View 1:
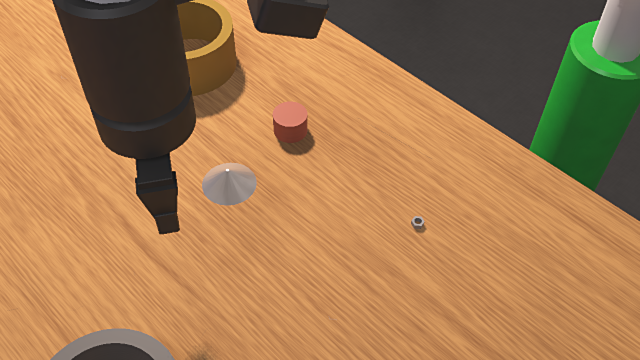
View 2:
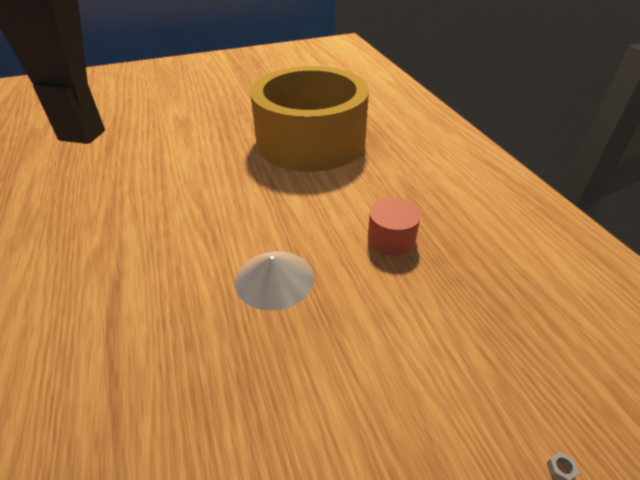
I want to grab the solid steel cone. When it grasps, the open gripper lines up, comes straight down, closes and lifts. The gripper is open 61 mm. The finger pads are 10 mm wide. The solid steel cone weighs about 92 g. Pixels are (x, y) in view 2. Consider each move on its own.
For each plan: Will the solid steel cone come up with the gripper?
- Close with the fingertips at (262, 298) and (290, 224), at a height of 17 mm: No.
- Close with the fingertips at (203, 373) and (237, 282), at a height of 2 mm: No.
